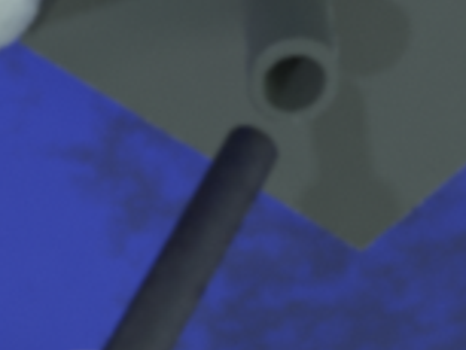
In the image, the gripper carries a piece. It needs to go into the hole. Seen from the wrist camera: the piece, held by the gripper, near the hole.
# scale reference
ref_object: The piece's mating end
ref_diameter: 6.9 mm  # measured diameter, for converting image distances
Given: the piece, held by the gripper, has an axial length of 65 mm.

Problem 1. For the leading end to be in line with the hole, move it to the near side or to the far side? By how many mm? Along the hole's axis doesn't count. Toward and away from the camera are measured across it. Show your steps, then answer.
Leading end at (252, 148), hole at (294, 84)
Gap along the axis ≈ 1.7 mm
Pushed straight in, it lands at (251, 139)
Its miss has a component of 47.9 px to the far side
Scale that way ≈ 7.19 px/mm
Offset = 47.9 / 7.19 = 6.7 mm
=> near side, 6.7 mm
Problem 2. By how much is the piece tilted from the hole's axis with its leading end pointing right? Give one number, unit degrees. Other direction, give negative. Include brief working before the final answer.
Leading end at (252, 148)
20 mm back along its center line: (183, 270)
If it were straight, that would be at (260, 268)
The difference has a component of 78.7 px left
At about 8.9 px/mm, that's 78.7 / 8.9 = 8.8 mm
Its tail end leans asin(8.8 / 20) = 26° that way, so its leading end points right
=> 26
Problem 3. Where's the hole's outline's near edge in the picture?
(292, 54)
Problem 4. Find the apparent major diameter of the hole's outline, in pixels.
67 px
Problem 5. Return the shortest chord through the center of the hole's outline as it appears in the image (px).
56 px
